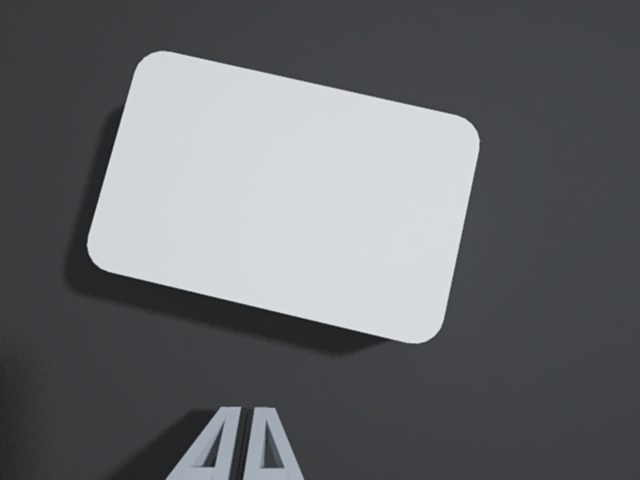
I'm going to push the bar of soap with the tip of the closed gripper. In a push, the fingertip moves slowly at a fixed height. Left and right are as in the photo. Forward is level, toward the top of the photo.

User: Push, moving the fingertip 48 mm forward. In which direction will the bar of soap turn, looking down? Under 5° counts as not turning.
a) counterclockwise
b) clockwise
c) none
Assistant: b

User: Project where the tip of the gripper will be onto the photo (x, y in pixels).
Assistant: [250, 214]

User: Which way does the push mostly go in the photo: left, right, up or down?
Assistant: up
